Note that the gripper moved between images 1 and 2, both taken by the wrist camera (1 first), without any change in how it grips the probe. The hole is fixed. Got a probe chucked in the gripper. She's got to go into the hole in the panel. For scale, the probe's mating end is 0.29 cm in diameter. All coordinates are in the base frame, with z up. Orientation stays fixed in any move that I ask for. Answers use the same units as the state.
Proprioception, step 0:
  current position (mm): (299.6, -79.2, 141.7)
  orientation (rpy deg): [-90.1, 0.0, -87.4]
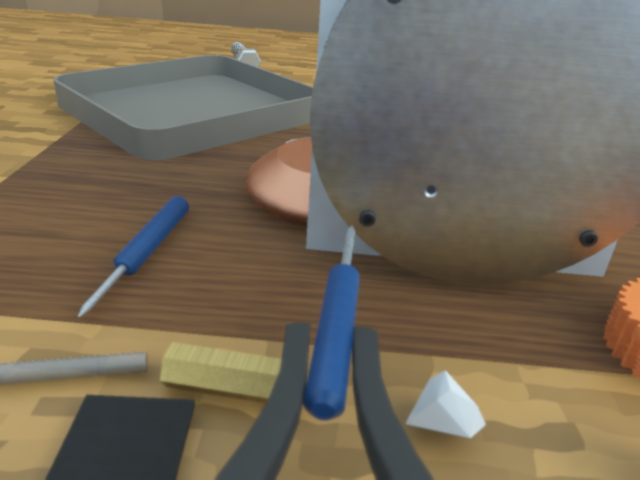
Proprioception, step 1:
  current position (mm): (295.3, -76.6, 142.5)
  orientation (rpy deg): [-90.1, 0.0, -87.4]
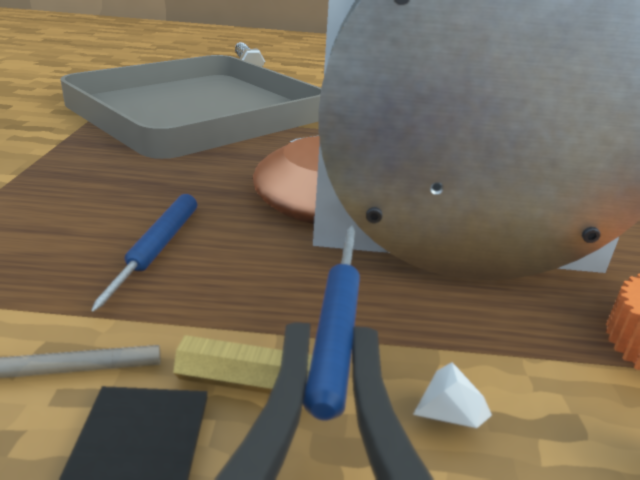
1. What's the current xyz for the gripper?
(295.3, -76.6, 142.5)
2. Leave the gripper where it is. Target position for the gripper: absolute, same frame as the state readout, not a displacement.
(295.3, -76.6, 142.5)
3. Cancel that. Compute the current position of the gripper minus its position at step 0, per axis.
(-4.3, 2.6, 0.8)
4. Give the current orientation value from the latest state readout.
[-90.1, 0.0, -87.4]
